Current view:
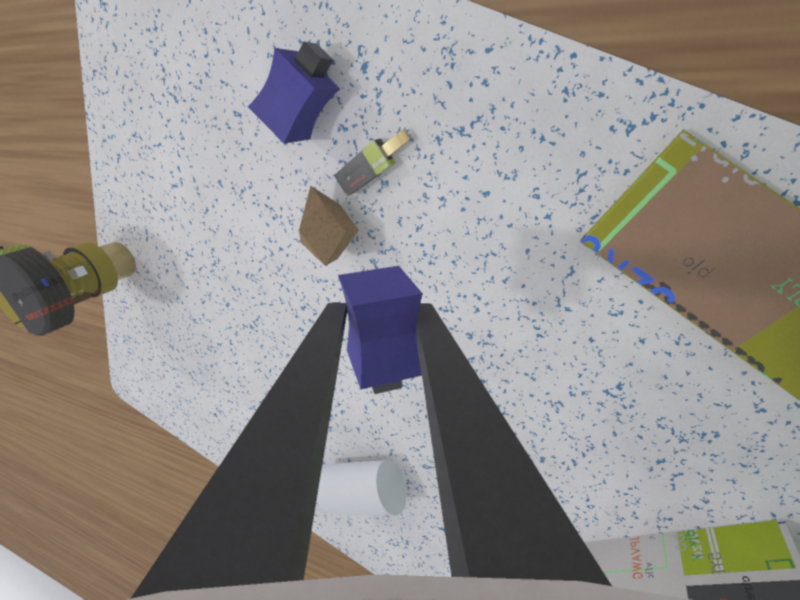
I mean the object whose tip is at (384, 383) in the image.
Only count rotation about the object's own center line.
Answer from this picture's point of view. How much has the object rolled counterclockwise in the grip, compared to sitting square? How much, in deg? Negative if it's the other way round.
+15
